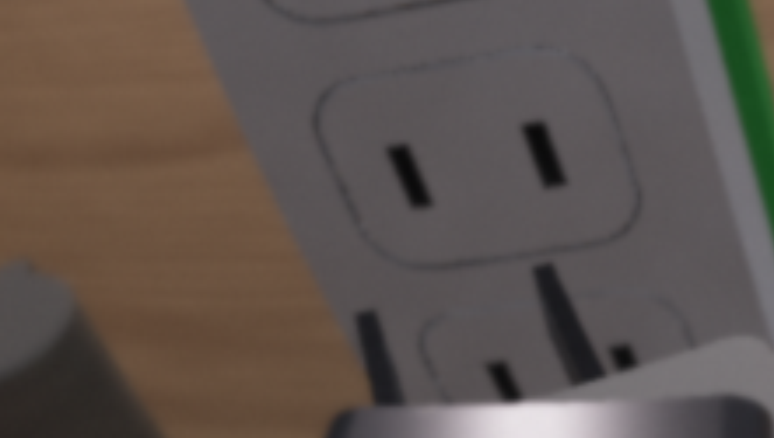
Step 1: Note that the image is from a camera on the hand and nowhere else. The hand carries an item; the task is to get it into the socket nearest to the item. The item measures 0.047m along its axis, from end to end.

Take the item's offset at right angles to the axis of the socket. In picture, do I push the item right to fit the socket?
No
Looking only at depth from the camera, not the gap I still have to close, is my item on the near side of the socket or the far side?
It's on the near side.
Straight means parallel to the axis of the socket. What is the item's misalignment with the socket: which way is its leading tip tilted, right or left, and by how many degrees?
Left, 18.3 degrees
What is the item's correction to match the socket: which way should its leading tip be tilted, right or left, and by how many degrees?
Right, 18.3 degrees
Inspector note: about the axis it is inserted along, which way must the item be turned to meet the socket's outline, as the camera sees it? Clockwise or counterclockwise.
counterclockwise
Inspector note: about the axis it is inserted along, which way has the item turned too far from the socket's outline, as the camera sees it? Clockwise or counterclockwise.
clockwise
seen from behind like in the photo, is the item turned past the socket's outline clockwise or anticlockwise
clockwise
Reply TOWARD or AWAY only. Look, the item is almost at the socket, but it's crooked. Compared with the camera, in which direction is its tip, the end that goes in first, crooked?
AWAY
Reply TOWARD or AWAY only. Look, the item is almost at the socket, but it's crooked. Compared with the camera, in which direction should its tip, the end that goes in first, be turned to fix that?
TOWARD
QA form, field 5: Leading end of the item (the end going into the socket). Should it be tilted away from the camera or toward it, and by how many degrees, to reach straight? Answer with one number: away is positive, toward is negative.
-11.2°
